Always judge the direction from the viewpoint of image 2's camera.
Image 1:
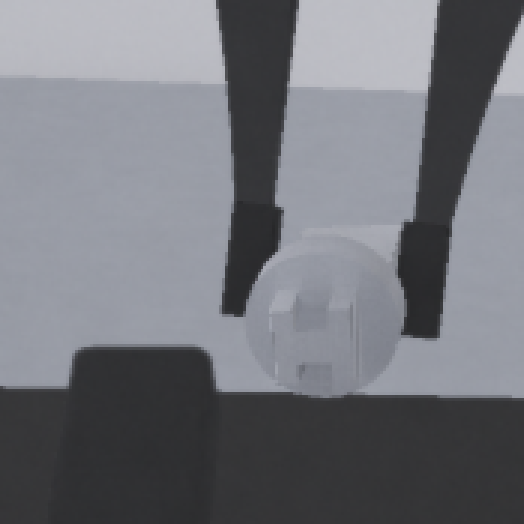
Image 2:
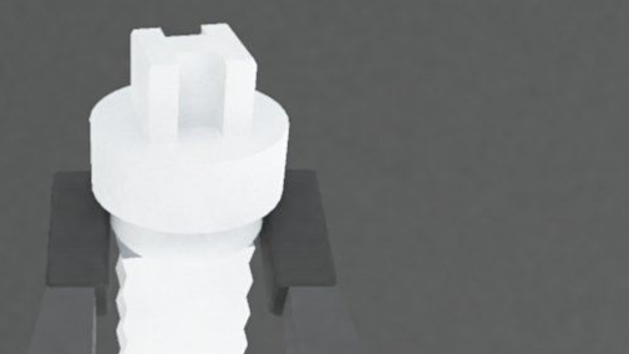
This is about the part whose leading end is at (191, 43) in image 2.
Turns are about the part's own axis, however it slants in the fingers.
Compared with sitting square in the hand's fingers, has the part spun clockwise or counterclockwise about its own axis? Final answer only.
Counterclockwise

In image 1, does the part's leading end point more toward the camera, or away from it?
Toward
